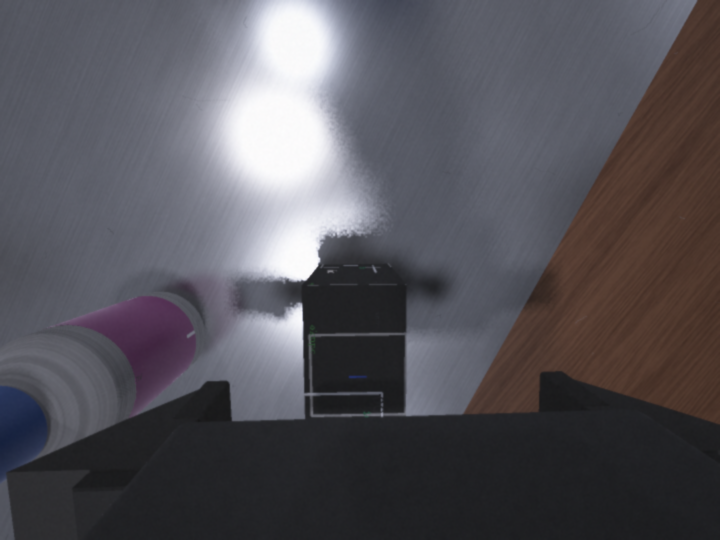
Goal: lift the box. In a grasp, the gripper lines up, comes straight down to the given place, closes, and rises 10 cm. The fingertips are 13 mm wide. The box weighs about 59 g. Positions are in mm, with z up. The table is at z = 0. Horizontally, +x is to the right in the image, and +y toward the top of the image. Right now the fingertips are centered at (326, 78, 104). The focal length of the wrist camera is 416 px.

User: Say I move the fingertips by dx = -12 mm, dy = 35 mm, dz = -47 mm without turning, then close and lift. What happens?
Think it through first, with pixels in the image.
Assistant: Open fingertips: (232, 282) and (470, 276)
Their height above the table: 56 mm
Way in: clear.
The fingers overlap it by 24 mm from their tips.
Width at the pads: 40 mm
Once gripped, the pads press on it head-on.
Weight: about 59 g
Center of mass: (354, 343), 34 mm horizontally from the middle of where it's gripped
The pads can hold that.
Answer: It's held firmly, and lifts cleanly.
